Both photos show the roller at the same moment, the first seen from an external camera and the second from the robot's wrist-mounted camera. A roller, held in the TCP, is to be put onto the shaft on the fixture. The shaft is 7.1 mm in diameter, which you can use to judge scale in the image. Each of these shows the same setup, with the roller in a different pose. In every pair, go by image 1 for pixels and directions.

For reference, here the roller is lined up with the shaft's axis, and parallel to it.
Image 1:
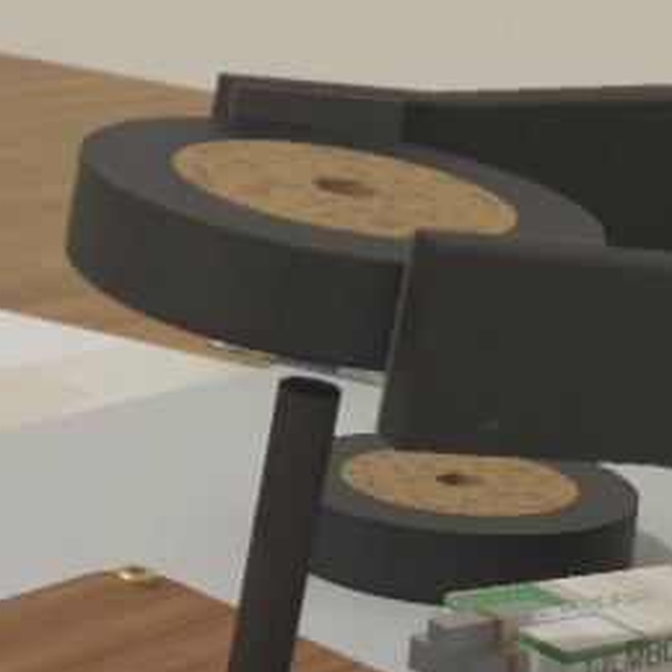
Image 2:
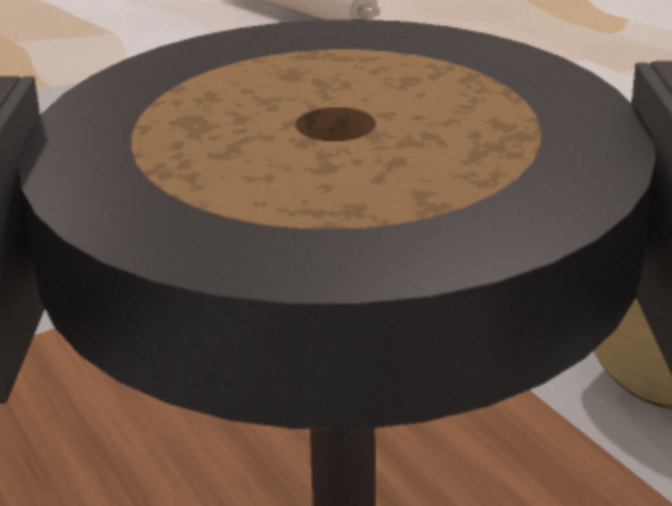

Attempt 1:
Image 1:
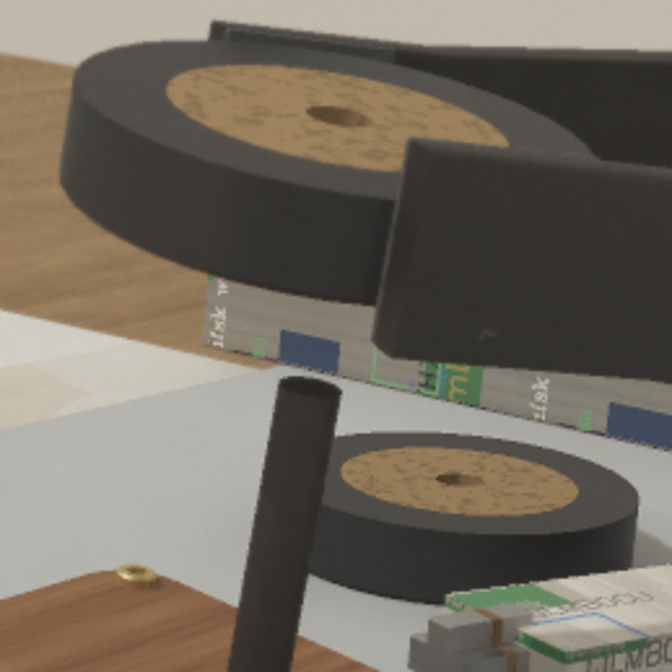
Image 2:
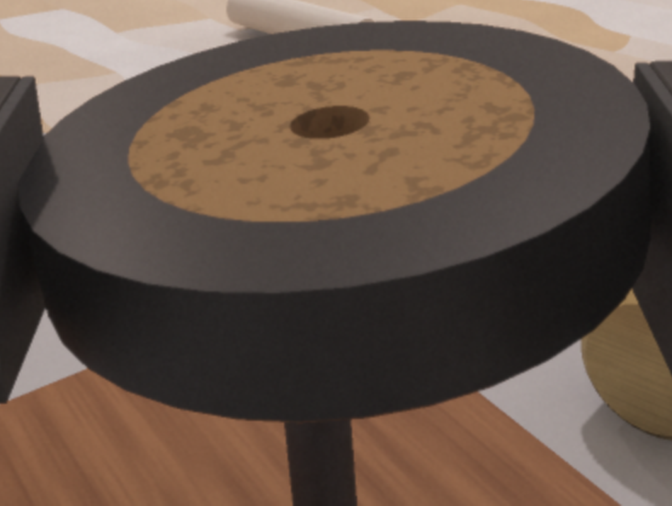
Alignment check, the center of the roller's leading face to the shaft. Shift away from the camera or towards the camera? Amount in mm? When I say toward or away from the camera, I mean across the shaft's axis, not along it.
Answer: Towards, 3.6 mm
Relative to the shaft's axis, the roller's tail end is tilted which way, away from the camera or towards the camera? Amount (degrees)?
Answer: Towards, 3°
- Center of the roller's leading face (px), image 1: (321, 218)
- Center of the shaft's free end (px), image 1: (310, 387)

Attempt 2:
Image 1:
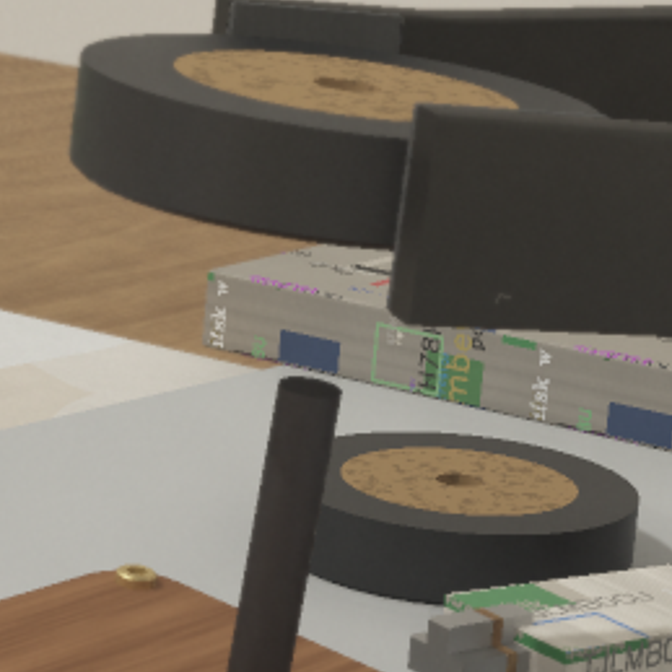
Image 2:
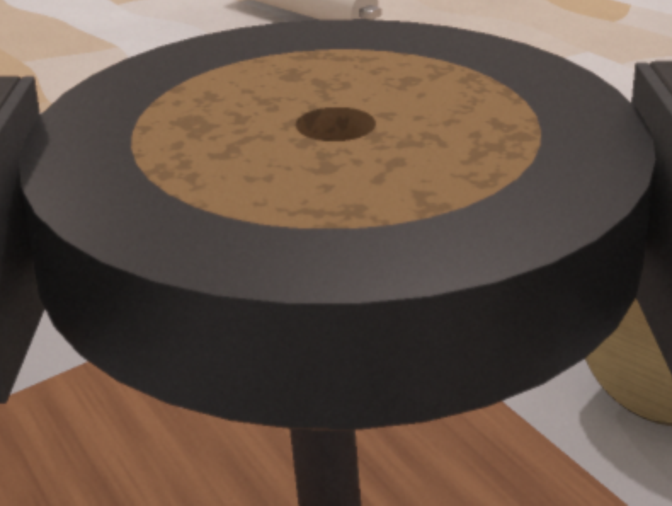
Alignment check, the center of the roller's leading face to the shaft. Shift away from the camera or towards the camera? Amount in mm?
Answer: Towards, 3.1 mm
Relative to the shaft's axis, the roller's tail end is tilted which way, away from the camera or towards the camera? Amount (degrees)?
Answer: Away, 2°
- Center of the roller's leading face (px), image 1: (333, 190)
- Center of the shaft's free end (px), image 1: (310, 387)

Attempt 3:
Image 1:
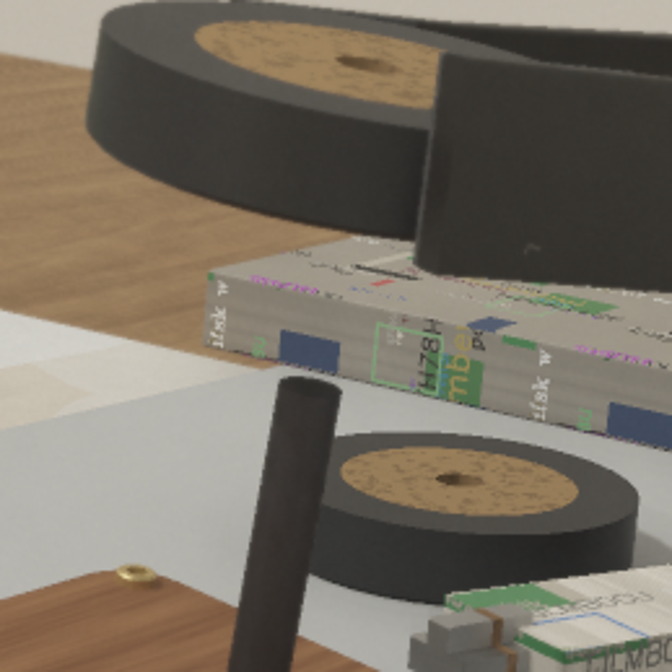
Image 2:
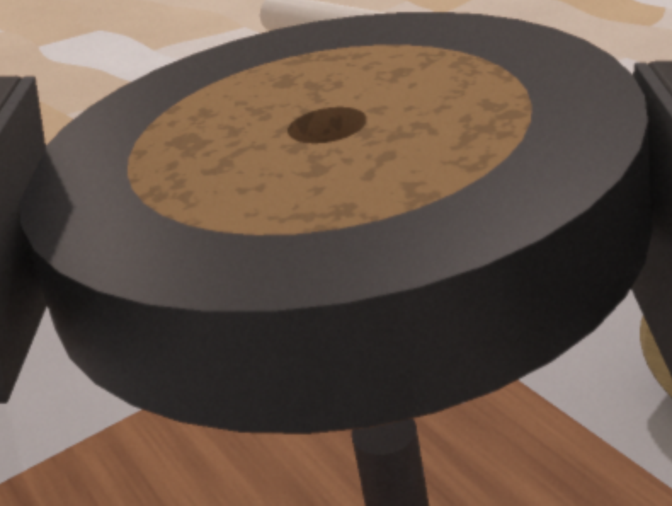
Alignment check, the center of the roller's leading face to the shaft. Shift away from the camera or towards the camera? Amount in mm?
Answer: Away, 0.1 mm
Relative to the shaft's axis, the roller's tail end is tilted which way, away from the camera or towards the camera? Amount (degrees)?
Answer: 0°
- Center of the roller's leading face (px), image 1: (350, 169)
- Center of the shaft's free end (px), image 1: (310, 387)
